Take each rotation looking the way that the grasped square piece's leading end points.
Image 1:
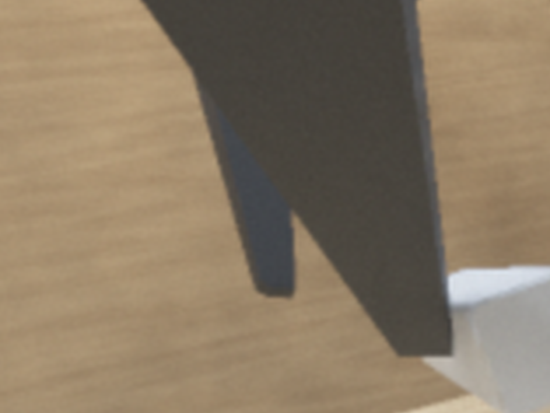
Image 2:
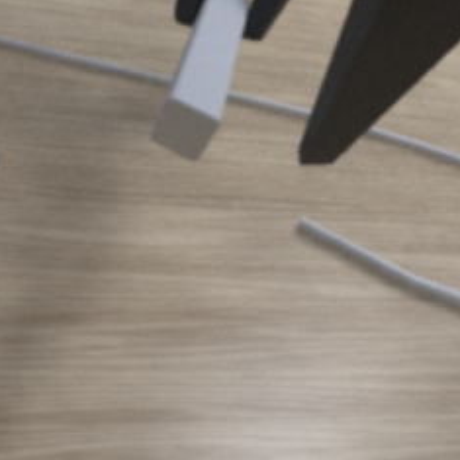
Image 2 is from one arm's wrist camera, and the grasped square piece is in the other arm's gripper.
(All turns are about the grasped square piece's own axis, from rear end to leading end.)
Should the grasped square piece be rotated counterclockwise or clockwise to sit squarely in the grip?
clockwise
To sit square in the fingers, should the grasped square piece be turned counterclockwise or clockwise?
clockwise
